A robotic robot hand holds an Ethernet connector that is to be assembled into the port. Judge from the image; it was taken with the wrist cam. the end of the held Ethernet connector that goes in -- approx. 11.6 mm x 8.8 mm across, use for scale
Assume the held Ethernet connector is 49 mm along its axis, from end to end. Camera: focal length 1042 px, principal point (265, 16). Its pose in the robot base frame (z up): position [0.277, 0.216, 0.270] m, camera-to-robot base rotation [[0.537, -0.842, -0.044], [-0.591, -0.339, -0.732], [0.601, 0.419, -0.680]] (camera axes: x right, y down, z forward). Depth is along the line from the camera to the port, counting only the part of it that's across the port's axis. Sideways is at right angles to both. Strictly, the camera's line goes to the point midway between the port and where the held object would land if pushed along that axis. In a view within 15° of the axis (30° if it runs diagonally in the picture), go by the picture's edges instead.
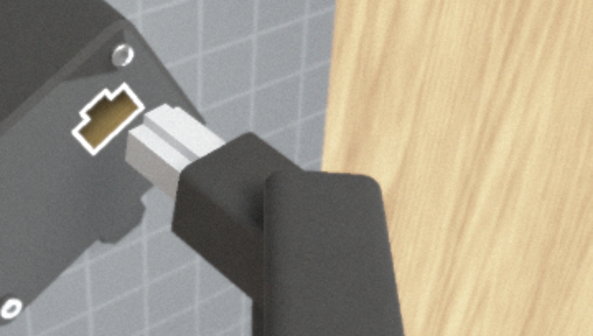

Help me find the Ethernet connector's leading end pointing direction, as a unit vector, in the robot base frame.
[-0.01, 0.22, -0.97]

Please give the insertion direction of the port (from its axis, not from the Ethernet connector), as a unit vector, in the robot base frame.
[0.00, 0.00, -1.00]

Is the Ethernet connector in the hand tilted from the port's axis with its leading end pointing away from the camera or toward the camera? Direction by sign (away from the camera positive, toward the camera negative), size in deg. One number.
-12

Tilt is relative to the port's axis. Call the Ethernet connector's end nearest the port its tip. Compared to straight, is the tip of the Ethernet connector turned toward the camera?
Yes

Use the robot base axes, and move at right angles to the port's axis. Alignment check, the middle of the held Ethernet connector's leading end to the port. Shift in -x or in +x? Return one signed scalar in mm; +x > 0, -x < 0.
-4.6

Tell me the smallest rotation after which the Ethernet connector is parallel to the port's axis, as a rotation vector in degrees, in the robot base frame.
[-13, -1, 0]

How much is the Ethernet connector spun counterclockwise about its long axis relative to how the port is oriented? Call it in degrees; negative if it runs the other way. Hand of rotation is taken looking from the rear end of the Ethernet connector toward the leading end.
-33

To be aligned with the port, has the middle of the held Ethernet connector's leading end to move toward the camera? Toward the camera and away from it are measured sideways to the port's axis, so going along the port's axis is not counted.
No
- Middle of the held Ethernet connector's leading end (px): (150, 132)
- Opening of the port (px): (108, 119)
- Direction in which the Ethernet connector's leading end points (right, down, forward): [-0.72, -0.47, 0.50]
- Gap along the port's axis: 14.4 mm
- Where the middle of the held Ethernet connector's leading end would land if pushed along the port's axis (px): (109, 94)
